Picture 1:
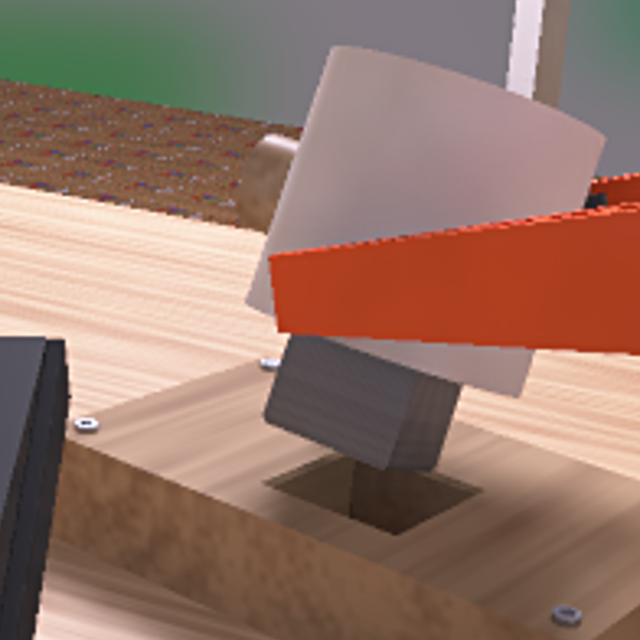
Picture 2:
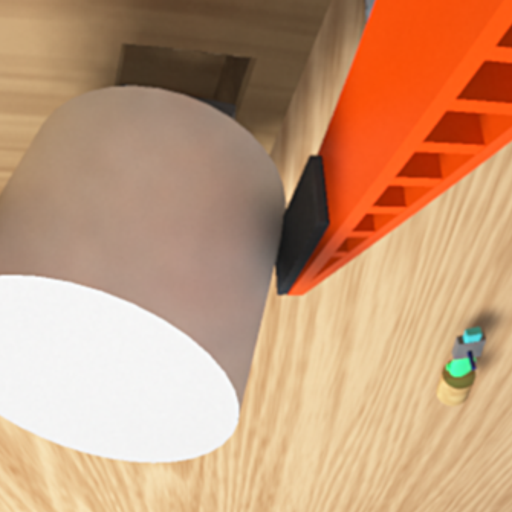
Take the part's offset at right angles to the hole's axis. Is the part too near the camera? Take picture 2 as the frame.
No

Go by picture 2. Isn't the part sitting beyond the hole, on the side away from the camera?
Yes

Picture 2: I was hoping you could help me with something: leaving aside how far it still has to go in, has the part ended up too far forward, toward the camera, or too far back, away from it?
back

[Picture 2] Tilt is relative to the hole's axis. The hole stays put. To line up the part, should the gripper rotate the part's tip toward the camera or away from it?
Rotate the tip 8° toward the camera.

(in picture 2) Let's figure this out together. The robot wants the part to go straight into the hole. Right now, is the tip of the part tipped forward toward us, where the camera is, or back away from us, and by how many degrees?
Back away from us, 8 degrees.

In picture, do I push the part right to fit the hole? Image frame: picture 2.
Yes

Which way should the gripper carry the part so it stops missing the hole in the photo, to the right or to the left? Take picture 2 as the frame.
It should carry it to the right.

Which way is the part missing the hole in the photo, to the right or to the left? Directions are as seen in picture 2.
It's missing it to the left.

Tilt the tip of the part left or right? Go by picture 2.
Left

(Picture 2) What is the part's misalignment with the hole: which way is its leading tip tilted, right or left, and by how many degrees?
Right, 18 degrees

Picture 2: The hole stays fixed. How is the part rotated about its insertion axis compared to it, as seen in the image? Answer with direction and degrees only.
counterclockwise 9 degrees
